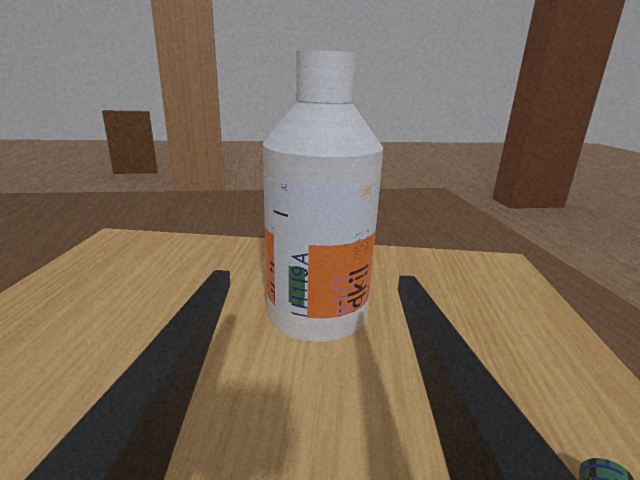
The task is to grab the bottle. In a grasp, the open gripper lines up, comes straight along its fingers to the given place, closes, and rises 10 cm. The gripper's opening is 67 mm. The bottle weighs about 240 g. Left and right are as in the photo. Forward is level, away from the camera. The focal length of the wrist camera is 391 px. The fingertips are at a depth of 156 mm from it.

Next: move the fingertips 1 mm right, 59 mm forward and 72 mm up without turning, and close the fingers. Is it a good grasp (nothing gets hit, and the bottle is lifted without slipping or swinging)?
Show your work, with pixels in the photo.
Open fingertips: [250, 79] and [394, 84]
Their height above the table: 131 mm
Way in: clear.
The fingers overlap it by 5 mm from their tips.
They meet a corner or a slope.
That's too steep for friction to hold.
Answer: No.

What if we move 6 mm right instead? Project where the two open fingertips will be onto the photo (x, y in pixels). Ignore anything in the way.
[245, 277] and [413, 282]
